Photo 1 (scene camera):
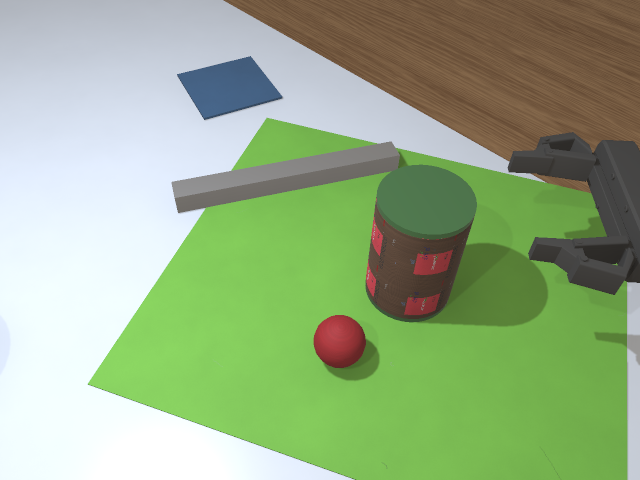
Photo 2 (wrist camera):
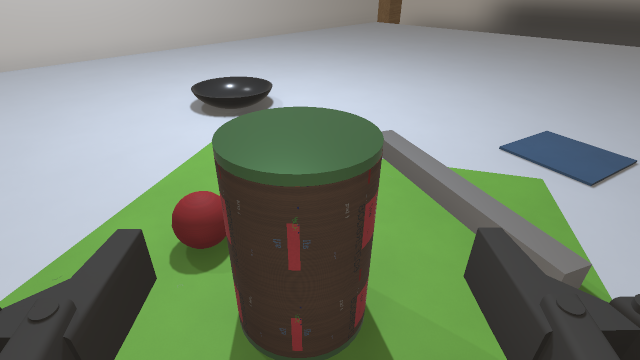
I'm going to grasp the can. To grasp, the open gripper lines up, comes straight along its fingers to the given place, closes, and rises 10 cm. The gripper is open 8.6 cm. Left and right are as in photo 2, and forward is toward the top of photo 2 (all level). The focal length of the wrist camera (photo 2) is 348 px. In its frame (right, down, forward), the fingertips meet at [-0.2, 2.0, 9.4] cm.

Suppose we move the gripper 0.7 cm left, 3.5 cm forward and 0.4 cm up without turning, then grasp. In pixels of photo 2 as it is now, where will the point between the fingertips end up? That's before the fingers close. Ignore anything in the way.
[294, 177]

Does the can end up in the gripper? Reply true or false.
false

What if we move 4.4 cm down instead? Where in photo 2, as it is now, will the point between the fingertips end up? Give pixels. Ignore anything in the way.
[311, 354]

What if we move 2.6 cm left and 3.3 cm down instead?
[228, 332]
